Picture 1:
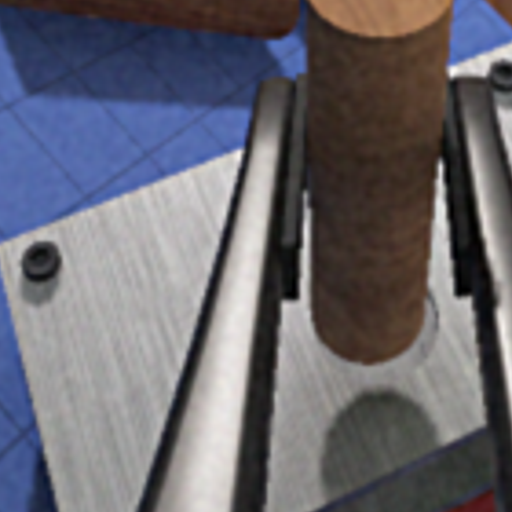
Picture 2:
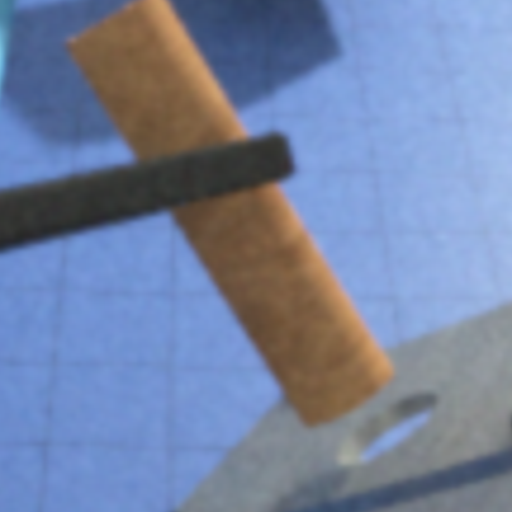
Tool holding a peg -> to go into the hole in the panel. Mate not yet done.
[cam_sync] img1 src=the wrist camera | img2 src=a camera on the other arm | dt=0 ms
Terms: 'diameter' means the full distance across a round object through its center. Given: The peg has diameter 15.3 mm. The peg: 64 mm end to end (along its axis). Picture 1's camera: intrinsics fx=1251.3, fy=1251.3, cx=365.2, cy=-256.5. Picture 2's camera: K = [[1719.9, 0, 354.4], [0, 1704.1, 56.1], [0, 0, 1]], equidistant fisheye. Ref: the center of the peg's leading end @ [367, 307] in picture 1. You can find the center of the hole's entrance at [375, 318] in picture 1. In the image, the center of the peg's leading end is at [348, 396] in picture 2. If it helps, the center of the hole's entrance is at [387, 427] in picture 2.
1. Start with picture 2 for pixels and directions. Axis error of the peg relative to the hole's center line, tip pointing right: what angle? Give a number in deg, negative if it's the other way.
-3
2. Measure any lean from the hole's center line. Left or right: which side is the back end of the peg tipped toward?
Right
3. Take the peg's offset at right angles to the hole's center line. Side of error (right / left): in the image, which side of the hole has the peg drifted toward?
Left
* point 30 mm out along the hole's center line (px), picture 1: [376, 202]
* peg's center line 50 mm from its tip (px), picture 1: [376, 67]
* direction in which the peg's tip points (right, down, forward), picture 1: [-0.02, 0.79, 0.61]
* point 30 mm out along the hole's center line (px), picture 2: [271, 261]
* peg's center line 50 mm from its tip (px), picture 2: [164, 103]
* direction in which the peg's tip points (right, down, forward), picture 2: [0.51, 0.85, 0.10]
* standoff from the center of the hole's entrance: 7 mm
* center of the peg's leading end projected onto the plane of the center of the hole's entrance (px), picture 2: [375, 435]
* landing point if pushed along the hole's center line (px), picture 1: [367, 332]
